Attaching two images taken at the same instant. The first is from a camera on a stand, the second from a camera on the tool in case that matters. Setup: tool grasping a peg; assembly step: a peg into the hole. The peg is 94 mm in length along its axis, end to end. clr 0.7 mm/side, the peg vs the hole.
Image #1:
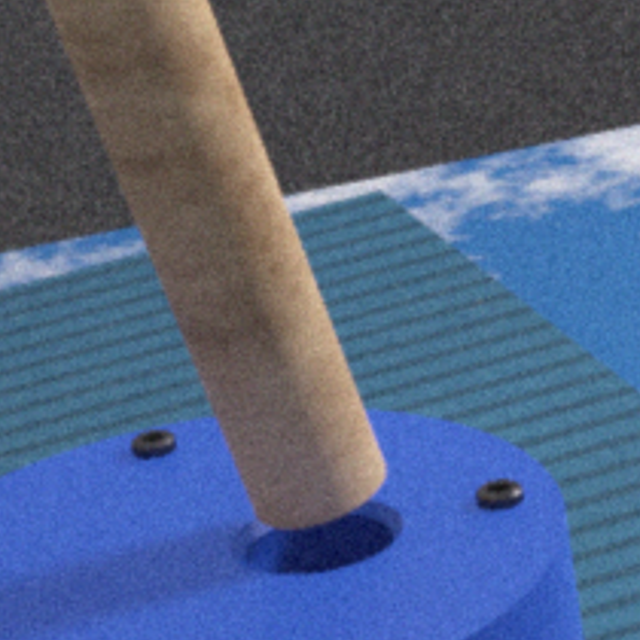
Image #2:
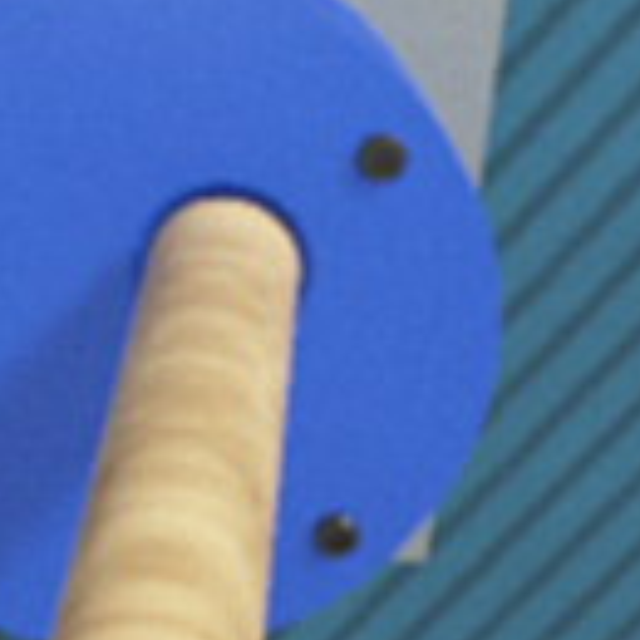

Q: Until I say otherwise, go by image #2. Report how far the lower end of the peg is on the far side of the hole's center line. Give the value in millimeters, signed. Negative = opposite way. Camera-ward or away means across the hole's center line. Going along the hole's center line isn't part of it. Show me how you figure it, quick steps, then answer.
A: Image #2: tip at (223, 267), hole at (221, 270)
Image #1: tip at (320, 489), hole at (317, 535)
Let g be the gap along the axis, d the offset away from image #2's camera, and s the offset to the right in image #2
s ≈ 0.3 mm
In image #2 it looks -0.3 mm out along the axis: 0.33 g + 0.94 d = -0.3
In image #1 it looks 5.7 mm out along the axis: 0.91 g - 0.36 d - 0.2 s = 5.7
Solving: g = 5.4 mm, d = -2.2 mm
So: -2.2
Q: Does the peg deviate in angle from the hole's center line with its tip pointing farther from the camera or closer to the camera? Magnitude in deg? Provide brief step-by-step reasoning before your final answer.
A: Tip at (223, 267)
50 mm back along its center line: (178, 520)
If it were straight, that would be at (240, 448)
The difference has a component of 70.1 px farther from the camera
At about 9.75 px/mm, that's 70.1 / 9.75 = 7.2 mm
Its back end leans asin(7.2 / 50) = 8° that way, so its tip points closer to the camera
So: closer, 8°
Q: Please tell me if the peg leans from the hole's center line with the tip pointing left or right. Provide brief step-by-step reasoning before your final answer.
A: Tip at (223, 267)
50 mm back along its center line: (178, 520)
If it were straight, that would be at (240, 448)
The difference has a component of 69.8 px left
At about 10.83 px/mm, that's 69.8 / 10.83 = 6.4 mm
Its back end leans asin(6.4 / 50) = 7° that way, so its tip points right
So: right
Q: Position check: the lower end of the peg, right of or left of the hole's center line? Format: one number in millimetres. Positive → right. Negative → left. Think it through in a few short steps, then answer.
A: Tip at (223, 267), hole at (221, 270)
Gap along the axis ≈ 5.4 mm
Pushed straight in, it lands at (222, 252)
Its miss has a component of 2.5 px right
Scale that way ≈ 8.17 px/mm
Offset = 2.5 / 8.17 = 0.3 mm
So: +0.3
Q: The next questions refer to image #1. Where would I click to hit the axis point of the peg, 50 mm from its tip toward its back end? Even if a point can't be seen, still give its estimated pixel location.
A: (183, 144)
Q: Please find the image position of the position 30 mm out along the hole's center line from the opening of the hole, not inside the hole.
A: (279, 318)
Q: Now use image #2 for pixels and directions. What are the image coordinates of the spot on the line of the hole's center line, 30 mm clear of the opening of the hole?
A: (229, 364)
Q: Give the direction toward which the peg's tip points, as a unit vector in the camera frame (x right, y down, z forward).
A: [0.11, -0.48, 0.87]
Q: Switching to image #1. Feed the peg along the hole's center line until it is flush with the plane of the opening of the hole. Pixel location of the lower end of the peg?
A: (326, 527)
